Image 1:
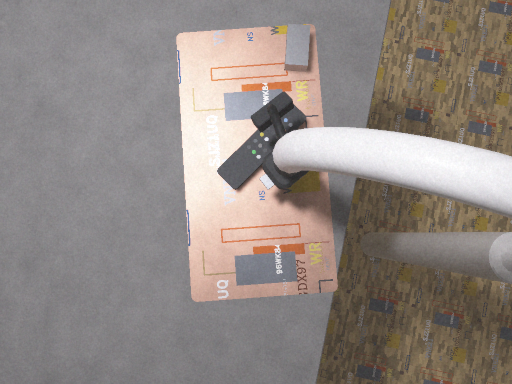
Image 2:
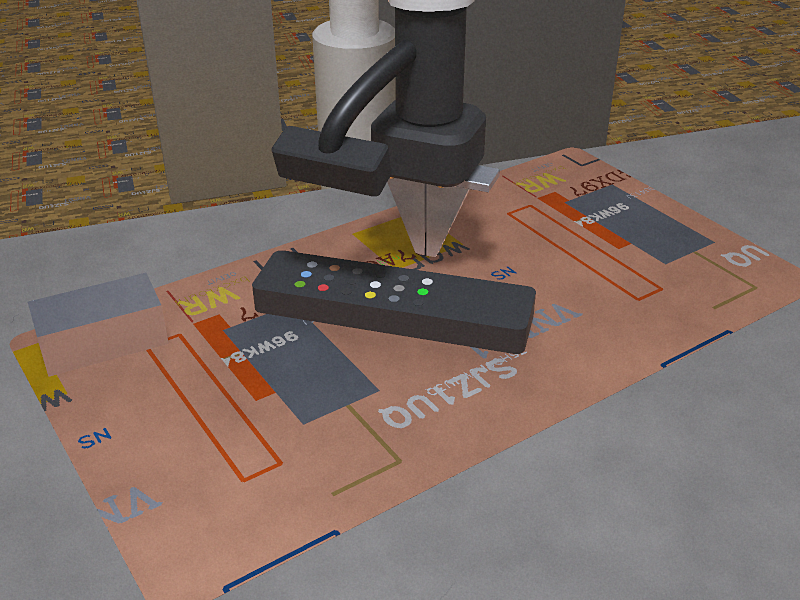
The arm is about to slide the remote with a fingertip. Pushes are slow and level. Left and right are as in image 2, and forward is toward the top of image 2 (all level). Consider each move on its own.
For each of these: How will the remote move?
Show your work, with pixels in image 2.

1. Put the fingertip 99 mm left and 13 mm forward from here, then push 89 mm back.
Center of mass: (393, 299)
Path: (289, 244) to (276, 318)
Looking along the push, its line passes 75 mm right of the center of mass.
Pushing on the right turns it counterclockwise.
Answer: It slides, and turns counterclockwise by about 30° (seen from above).

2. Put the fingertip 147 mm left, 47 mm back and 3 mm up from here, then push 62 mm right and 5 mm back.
Center of mass: (393, 299)
Path: (208, 288) to (300, 292)
Looking along the push, its line passes 1 mm left of the center of mass.
That leaves almost no lever to turn it.
Answer: It slides along with almost no turn.

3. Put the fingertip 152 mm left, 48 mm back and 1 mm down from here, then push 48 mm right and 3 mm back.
Center of mass: (393, 299)
Path: (201, 295) to (272, 297)
Looking along the push, its line passes 2 mm left of the center of mass.
That leaves almost no lever to turn it.
Answer: It slides along with almost no turn.

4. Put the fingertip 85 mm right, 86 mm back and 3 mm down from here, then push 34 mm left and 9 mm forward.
Center of mass: (393, 299)
Path: (564, 331) to (509, 323)
The line of the push goes through the center of mass.
That leaves almost no lever to turn it.
Answer: It slides along with almost no turn.
